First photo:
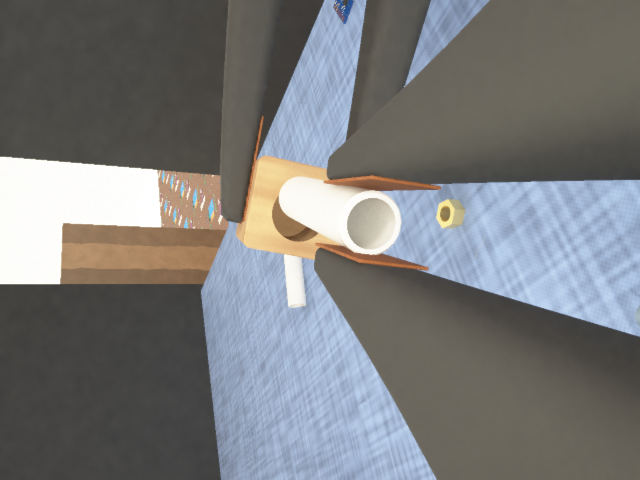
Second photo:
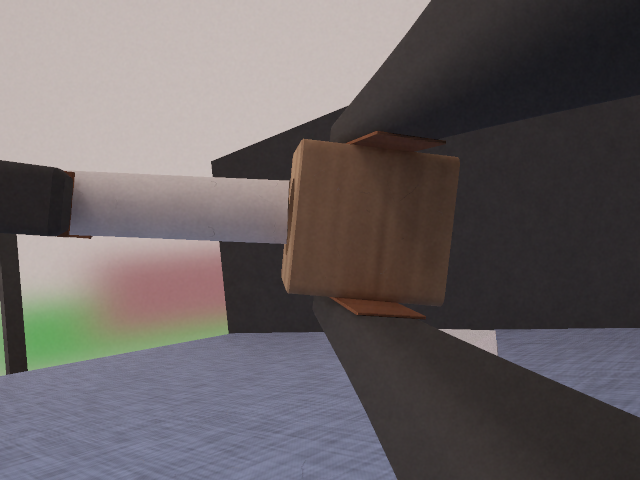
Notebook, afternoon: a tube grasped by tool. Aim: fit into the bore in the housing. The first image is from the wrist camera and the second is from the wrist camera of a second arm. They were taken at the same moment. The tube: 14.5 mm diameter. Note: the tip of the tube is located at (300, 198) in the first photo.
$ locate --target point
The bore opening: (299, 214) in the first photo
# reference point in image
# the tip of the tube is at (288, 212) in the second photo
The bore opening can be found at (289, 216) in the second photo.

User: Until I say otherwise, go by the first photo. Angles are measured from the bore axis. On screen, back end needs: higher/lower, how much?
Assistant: Higher, 5°
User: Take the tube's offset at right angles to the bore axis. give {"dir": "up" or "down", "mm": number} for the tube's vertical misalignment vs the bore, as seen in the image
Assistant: {"dir": "up", "mm": 5.4}
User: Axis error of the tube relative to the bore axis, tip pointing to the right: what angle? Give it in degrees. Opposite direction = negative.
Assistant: -2
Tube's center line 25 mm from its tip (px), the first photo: (320, 205)
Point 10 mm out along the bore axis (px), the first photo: (305, 215)
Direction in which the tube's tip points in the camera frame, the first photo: [-0.26, -0.17, 0.95]
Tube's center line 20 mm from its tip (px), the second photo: (200, 208)
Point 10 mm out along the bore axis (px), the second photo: (248, 212)
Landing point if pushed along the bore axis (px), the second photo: (291, 212)
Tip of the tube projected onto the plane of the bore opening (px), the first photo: (299, 198)
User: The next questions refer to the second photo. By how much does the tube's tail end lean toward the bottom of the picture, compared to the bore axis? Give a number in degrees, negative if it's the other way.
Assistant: +3
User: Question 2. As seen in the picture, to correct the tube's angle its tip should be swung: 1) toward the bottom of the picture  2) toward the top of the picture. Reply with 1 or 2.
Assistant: 1
